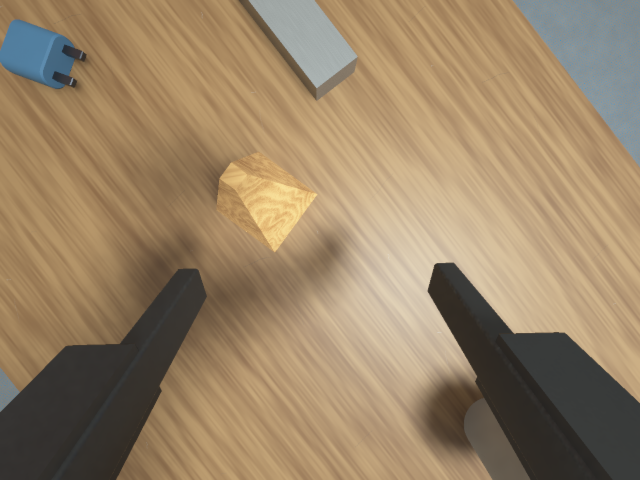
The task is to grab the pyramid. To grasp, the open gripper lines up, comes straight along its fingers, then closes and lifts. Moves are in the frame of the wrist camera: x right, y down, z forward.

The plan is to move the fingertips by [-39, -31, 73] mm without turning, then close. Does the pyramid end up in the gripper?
No.

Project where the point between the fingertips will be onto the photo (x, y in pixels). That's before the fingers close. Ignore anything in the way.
[265, 223]

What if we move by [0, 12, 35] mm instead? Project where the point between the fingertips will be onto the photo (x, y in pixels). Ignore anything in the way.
[318, 291]

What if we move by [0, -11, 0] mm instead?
[317, 256]

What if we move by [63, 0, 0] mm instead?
[458, 280]

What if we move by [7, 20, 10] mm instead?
[331, 319]

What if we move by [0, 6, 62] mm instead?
[318, 274]

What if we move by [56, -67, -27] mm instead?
[483, 95]

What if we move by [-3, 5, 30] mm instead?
[312, 280]

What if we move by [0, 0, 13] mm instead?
[317, 276]
